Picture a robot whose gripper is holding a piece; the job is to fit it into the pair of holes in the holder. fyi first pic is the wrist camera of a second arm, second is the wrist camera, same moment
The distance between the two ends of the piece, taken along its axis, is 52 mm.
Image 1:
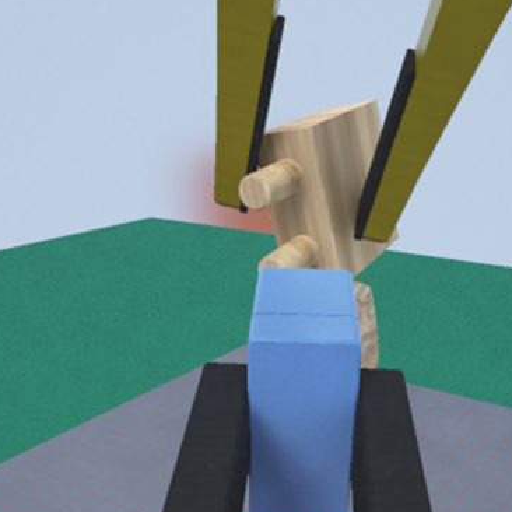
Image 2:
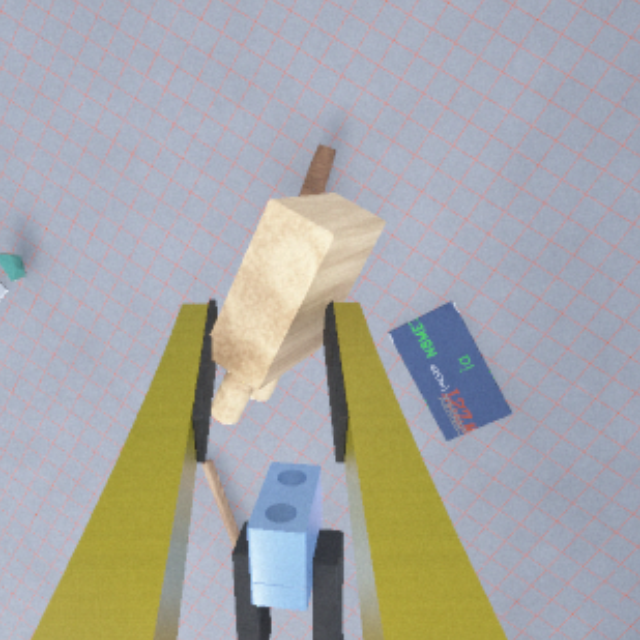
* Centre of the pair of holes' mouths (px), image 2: (286, 494)
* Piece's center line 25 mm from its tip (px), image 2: (282, 317)
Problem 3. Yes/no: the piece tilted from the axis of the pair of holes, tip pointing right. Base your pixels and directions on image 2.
No
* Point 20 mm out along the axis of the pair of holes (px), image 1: (303, 304)
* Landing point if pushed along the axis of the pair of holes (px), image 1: (252, 299)
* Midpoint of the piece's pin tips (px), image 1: (262, 234)
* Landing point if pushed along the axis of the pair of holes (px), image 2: (247, 513)
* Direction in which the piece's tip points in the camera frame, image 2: [-0.40, 0.83, 0.40]
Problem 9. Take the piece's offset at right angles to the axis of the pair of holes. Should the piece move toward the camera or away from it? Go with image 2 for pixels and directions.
away
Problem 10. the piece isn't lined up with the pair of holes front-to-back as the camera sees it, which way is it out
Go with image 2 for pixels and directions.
forward, toward the camera
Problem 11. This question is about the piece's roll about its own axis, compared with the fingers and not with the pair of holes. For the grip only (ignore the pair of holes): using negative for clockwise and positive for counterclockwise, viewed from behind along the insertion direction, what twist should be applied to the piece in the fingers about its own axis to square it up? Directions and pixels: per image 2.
28°
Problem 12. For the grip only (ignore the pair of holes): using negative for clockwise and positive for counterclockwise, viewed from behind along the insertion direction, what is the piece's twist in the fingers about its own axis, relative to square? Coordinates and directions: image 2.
-28°
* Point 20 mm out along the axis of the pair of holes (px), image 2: (284, 427)
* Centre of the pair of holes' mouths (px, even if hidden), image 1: (302, 355)
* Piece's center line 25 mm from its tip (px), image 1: (317, 201)
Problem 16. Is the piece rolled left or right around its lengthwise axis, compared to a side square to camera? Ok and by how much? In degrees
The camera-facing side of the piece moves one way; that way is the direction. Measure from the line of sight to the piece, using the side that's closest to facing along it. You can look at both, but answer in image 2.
17° left
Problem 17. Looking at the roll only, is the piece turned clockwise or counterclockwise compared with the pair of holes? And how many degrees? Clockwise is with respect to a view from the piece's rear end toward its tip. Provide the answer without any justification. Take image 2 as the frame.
15° clockwise
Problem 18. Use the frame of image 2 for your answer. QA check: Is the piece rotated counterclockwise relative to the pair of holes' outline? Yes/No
No
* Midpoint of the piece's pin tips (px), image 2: (240, 404)
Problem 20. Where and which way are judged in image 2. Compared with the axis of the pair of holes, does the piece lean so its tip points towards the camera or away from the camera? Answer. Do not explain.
Away
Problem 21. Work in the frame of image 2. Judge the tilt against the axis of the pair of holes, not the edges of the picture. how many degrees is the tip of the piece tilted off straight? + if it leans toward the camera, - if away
-7°
